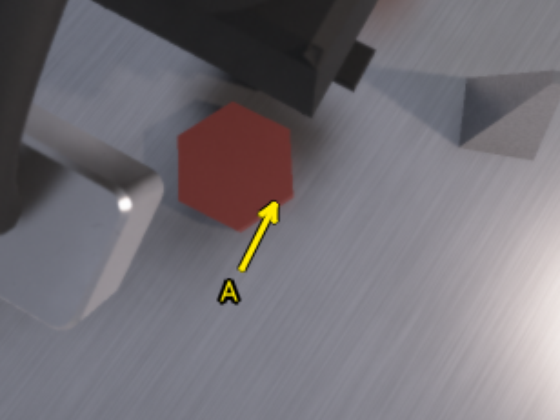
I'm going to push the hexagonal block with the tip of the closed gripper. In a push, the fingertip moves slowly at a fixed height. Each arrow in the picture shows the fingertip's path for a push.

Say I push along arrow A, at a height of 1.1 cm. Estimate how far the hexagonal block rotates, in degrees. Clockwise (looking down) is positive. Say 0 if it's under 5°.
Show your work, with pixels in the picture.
The push goes from [241, 268] to [274, 204].
In the picture, it goes mostly up.
The center of mass is at [236, 167].
The push's line passes right of the center of mass.
Pushing up, right of the center of mass, turns it counterclockwise.
Answer: -19
